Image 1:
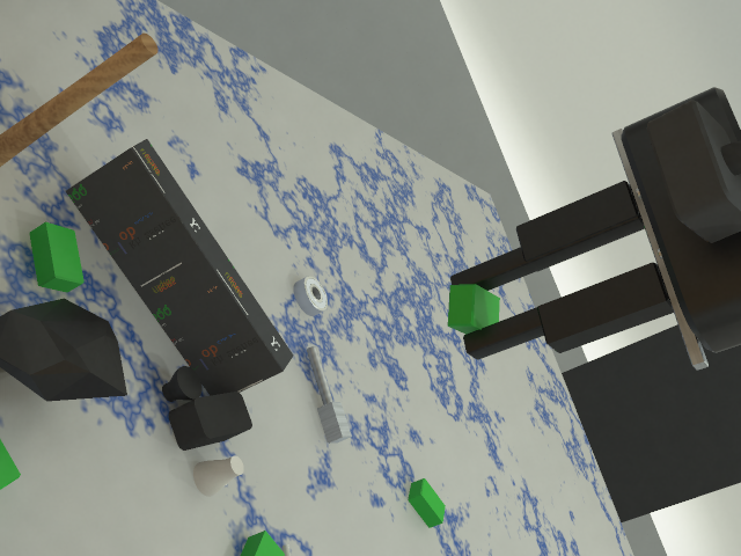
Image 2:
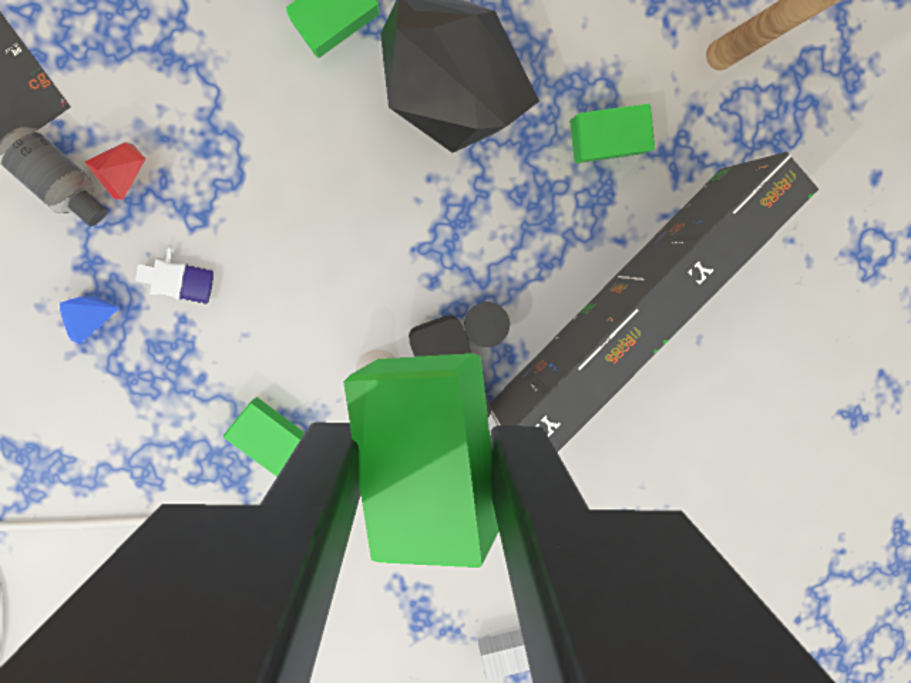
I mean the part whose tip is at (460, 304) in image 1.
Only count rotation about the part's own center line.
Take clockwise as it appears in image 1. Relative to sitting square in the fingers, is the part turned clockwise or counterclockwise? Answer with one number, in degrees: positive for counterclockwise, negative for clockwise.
-19

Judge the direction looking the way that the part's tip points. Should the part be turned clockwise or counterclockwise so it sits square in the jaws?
clockwise

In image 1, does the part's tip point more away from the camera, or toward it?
toward
